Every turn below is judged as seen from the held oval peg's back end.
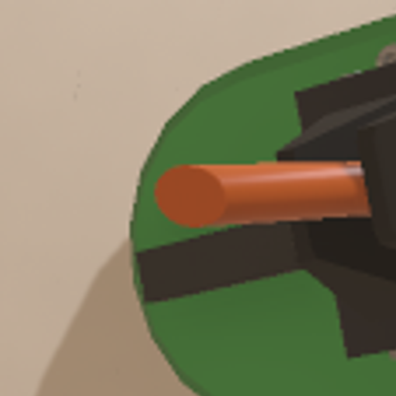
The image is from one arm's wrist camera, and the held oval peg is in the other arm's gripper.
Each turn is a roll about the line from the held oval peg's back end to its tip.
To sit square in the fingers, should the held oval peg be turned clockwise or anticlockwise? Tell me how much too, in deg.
22.2 deg clockwise
